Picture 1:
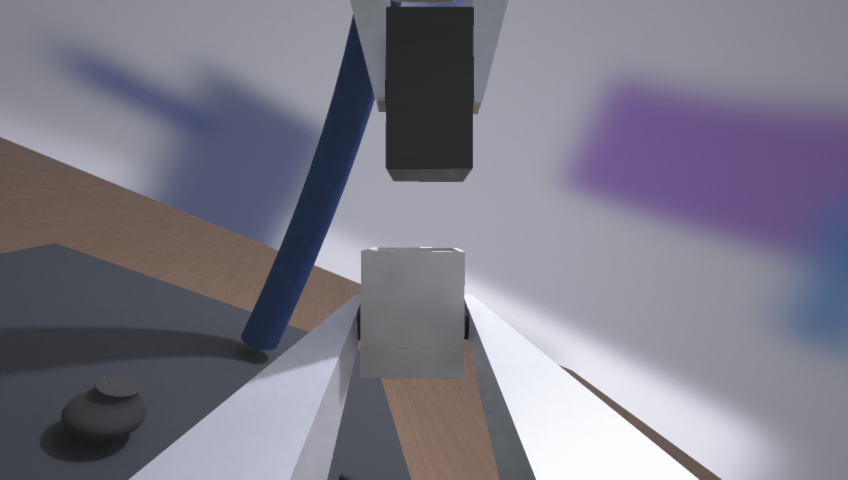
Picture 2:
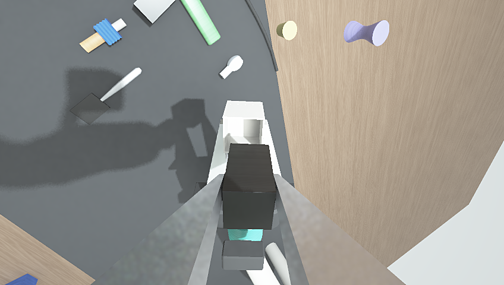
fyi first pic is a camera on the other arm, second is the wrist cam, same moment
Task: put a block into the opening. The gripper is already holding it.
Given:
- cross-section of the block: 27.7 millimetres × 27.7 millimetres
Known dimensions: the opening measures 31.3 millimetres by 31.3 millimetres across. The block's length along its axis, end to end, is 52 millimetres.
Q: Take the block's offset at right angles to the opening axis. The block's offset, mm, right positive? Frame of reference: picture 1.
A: 5 mm

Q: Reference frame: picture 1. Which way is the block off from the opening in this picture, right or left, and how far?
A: Right, 5 mm

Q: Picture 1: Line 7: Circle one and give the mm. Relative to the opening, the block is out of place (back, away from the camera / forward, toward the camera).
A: Forward, toward the camera, 6 mm

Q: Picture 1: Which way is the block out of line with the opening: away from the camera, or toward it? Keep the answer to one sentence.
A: It is out of line toward the camera.

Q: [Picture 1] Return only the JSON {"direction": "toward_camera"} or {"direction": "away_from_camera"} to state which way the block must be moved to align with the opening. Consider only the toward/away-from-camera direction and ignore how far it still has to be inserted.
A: {"direction": "away_from_camera"}
